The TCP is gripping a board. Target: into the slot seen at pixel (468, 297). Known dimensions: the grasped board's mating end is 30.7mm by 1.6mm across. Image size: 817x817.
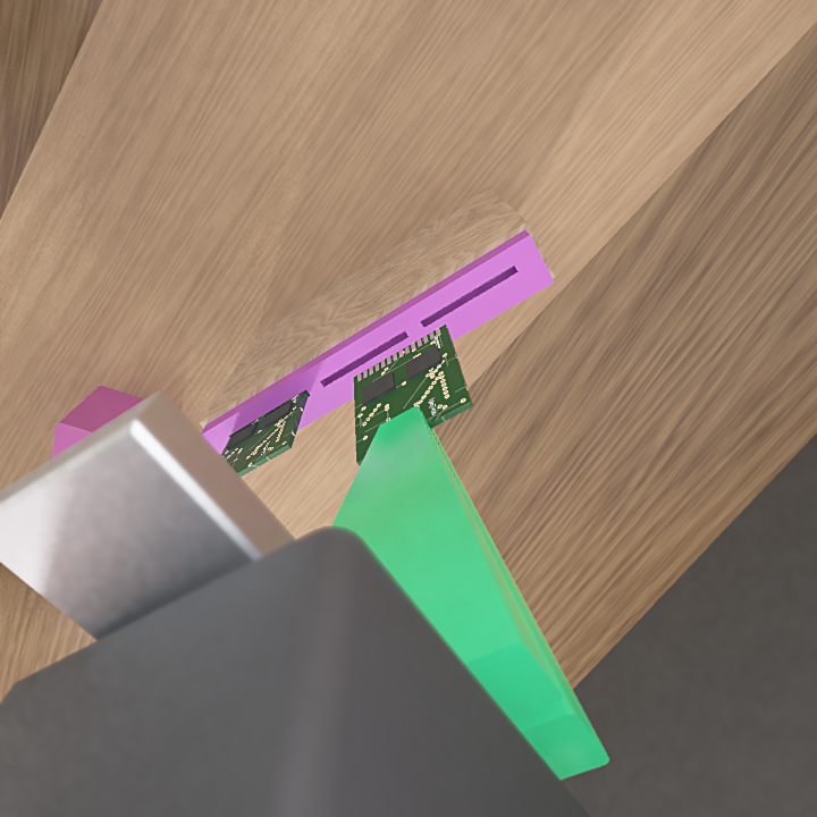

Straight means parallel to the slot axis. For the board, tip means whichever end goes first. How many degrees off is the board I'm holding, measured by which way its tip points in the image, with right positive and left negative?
-4°
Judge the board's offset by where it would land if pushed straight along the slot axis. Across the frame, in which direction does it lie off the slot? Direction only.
left
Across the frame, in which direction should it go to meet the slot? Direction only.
right
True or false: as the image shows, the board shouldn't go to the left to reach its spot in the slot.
True
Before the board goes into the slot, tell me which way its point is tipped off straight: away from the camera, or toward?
Toward
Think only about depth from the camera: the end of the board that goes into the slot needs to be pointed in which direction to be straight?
Away from the camera
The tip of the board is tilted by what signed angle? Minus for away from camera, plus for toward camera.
+9°
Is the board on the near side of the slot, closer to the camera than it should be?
No
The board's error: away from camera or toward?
Away from the camera.
